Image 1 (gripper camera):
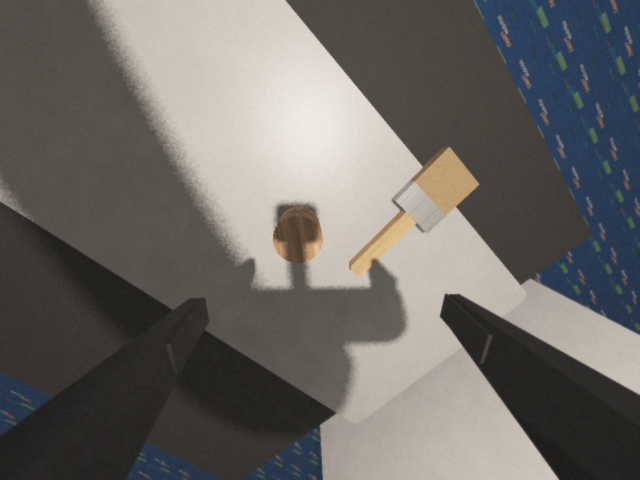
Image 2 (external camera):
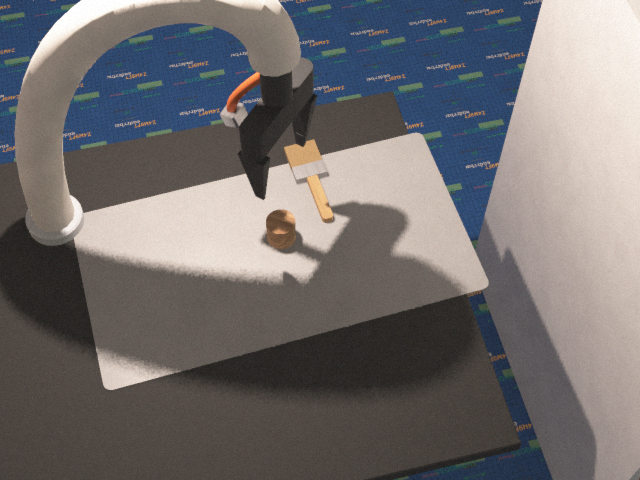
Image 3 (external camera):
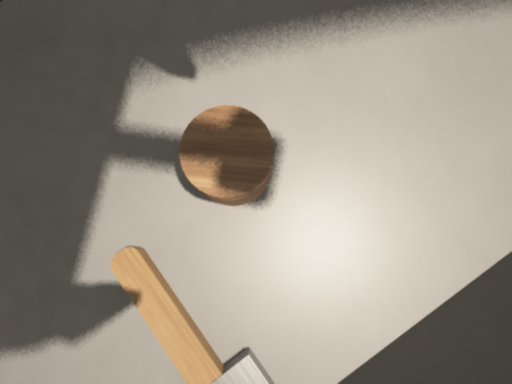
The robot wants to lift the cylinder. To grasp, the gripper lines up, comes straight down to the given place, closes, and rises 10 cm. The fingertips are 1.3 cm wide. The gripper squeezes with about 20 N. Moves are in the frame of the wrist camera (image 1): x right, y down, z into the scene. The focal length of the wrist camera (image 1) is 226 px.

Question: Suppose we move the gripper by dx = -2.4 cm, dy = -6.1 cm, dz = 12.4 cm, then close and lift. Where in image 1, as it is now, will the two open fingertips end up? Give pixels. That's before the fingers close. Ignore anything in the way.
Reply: (245, 208) and (352, 209)

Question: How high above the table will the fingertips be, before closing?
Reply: 1.9 cm

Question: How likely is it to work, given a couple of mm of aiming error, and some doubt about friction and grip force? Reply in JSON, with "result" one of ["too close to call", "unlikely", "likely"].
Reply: {"result": "too close to call"}

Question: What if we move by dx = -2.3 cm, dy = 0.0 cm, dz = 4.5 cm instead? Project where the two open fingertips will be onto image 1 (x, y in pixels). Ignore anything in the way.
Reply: (207, 287) and (370, 285)

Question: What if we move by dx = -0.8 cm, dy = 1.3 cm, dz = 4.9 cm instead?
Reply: (232, 306) and (391, 303)

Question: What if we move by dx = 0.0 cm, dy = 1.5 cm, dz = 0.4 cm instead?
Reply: (212, 340) and (437, 333)

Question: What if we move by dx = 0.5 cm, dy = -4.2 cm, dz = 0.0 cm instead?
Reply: (219, 212) and (452, 214)

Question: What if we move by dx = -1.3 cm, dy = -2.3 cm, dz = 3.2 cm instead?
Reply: (212, 252) and (391, 251)

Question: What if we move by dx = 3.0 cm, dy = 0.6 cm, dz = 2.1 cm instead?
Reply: (283, 309) and (475, 305)

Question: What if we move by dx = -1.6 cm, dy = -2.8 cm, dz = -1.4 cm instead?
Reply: (145, 247) and (420, 246)

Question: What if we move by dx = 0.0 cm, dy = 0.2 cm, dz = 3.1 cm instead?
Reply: (234, 296) and (414, 293)
